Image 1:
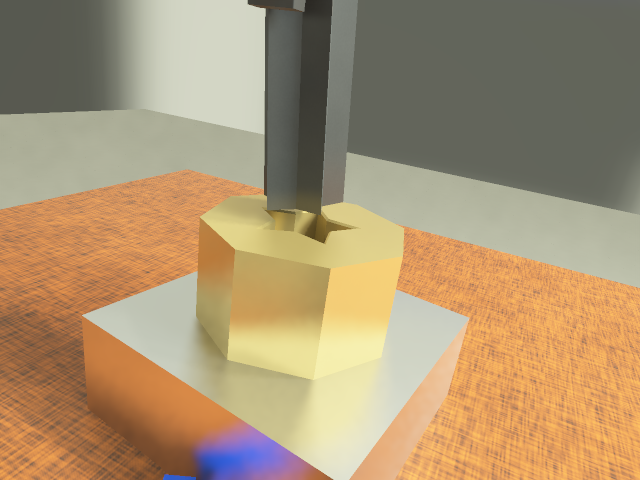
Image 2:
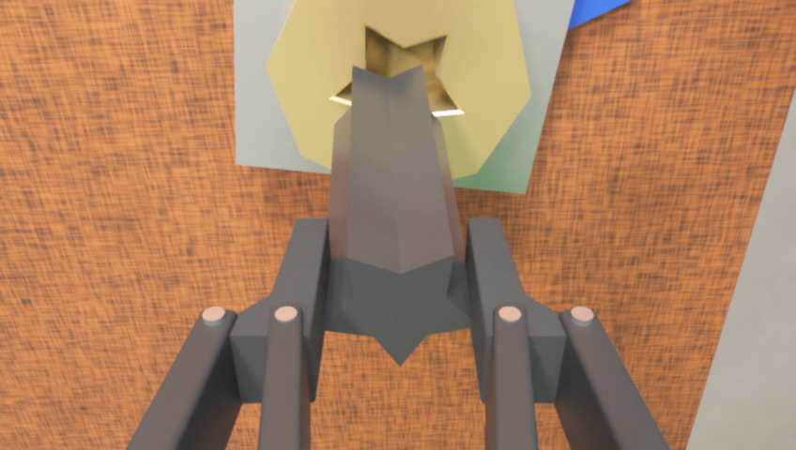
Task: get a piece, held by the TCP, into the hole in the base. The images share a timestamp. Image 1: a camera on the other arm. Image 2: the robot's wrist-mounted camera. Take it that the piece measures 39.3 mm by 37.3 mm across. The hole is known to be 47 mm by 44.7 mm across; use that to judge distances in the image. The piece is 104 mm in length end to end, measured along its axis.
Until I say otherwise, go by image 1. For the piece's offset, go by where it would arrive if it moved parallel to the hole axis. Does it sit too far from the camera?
Yes.

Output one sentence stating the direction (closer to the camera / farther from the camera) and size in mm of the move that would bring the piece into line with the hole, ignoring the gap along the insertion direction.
Move it 6.3 mm closer to the camera.

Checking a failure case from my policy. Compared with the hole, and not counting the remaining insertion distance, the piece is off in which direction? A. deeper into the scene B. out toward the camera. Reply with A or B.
A

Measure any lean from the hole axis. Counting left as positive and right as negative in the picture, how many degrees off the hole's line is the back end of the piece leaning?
5°

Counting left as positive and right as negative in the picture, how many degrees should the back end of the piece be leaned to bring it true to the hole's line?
-5°

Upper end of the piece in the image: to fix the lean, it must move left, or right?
right

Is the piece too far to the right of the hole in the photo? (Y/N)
N
